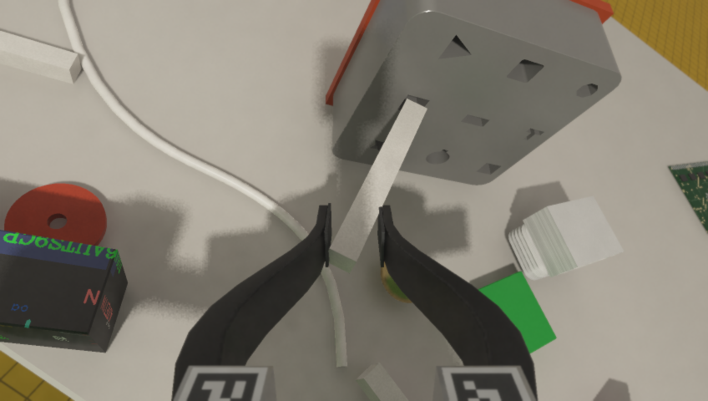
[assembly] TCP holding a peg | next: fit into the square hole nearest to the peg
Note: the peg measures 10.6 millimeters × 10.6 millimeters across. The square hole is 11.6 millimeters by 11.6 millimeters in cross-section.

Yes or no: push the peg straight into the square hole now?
No. Tilt the peg's back end 20 deg right and 15 deg farther from the camera, pivoting on its tip. Twist it 8 deg clockwise, as seen from its back end. Then guide it straight in.
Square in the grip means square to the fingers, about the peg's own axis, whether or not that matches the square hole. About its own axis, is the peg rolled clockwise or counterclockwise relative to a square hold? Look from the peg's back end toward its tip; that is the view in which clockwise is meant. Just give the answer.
Clockwise
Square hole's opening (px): (413, 105)
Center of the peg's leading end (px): (413, 111)
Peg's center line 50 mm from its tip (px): (377, 185)
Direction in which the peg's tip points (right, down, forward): [0.38, -0.73, 0.57]
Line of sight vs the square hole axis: 51 deg
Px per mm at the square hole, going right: 2.1
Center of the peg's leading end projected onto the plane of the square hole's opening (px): (412, 105)
